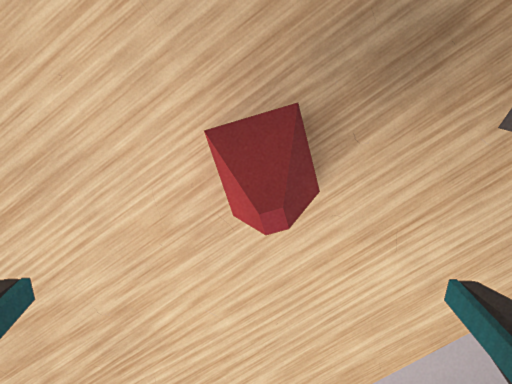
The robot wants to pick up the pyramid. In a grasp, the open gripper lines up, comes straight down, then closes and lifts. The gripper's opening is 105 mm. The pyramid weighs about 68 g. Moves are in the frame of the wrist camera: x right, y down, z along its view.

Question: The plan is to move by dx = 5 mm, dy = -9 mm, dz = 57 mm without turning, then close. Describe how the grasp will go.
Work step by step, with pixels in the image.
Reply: Open fingertips: [132, 227] and [384, 229]
Their height above the table: 50 mm
Way in: clear.
The fingers overlap it by 5 mm from their tips.
They meet a corner or a slope.
That's too steep for friction to hold.
Answer: It slips out as the fingers close.

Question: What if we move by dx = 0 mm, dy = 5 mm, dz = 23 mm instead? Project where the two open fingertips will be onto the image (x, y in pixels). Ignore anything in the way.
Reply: [78, 283] and [408, 284]

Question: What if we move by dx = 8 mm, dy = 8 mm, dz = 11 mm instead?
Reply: [87, 305] and [453, 306]
